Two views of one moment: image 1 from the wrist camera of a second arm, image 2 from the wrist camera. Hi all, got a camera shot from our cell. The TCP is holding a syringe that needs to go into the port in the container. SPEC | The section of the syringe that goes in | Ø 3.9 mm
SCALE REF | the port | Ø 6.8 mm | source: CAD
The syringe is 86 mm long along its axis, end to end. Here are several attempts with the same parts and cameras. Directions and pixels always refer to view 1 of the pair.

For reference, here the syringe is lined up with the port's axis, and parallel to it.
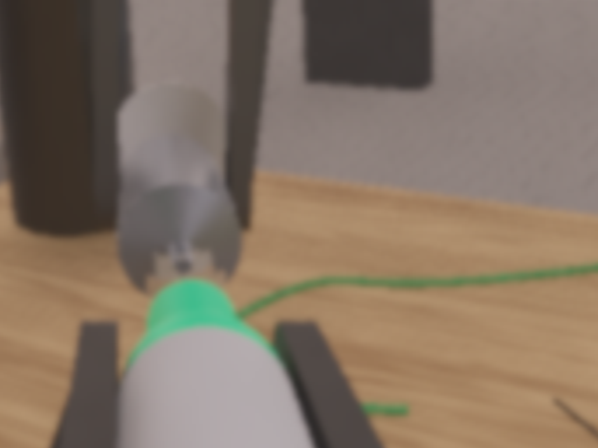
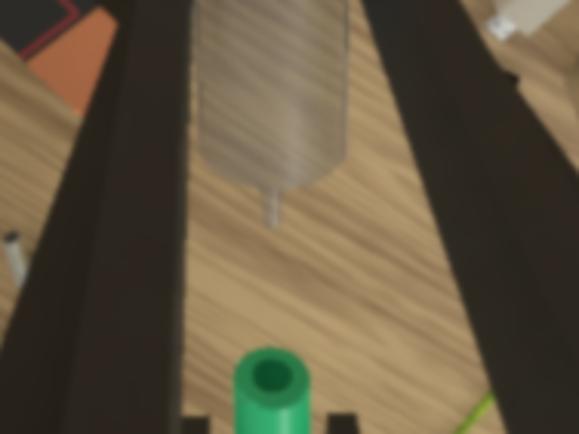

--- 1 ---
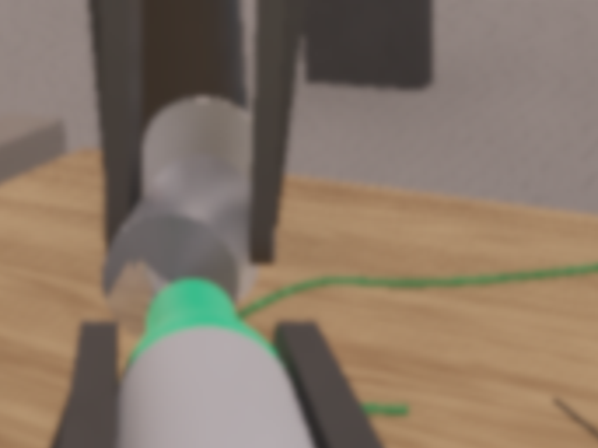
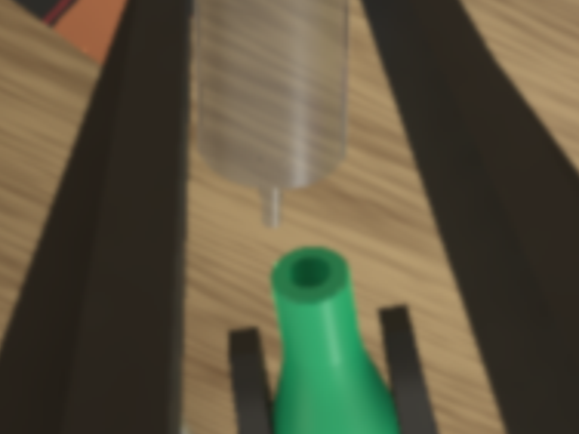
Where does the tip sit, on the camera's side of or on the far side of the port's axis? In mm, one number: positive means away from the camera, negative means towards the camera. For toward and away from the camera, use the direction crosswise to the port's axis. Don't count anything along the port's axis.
0.5

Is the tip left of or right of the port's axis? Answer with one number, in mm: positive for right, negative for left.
-4.6

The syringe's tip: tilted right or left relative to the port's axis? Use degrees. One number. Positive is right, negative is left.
-9

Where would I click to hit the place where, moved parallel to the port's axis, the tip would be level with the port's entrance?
(159, 328)
